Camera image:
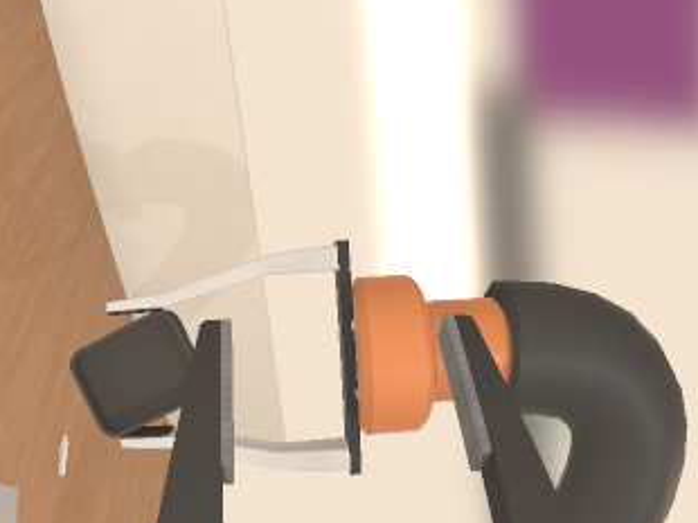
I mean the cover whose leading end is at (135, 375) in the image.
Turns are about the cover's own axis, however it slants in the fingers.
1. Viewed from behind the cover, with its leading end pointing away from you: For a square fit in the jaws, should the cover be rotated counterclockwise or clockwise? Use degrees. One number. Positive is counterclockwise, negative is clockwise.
21
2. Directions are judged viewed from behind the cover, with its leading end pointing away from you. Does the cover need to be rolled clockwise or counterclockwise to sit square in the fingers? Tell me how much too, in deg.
counterclockwise, 21°
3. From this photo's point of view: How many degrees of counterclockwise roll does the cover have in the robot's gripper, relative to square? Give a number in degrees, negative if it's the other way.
21
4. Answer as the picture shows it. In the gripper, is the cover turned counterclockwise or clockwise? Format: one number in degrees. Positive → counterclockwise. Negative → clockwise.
21
